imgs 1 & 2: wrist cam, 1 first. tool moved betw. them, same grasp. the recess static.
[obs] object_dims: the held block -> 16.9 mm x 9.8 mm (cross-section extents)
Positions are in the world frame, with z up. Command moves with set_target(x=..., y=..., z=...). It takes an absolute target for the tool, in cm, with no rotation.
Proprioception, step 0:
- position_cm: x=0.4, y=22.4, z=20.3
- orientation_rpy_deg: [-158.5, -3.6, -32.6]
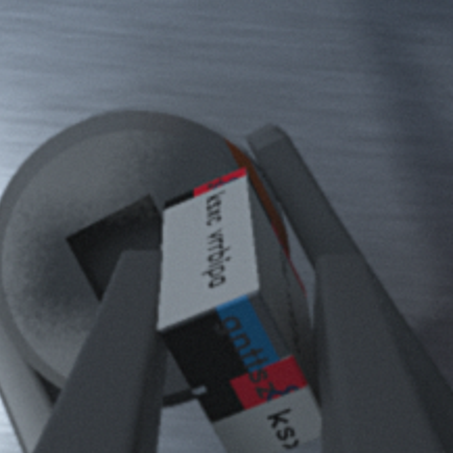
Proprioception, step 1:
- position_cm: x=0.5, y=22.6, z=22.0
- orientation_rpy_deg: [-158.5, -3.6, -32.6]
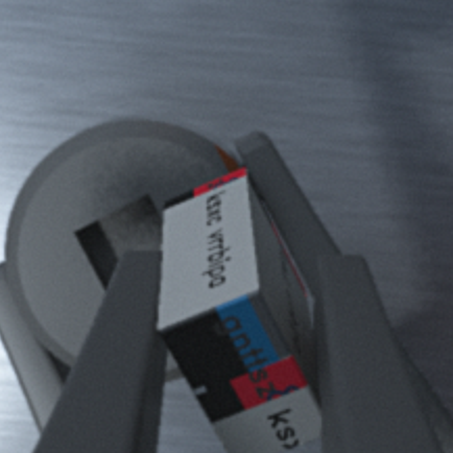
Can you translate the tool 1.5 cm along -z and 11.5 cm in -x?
set_target(x=-11.0, y=22.6, z=20.5)
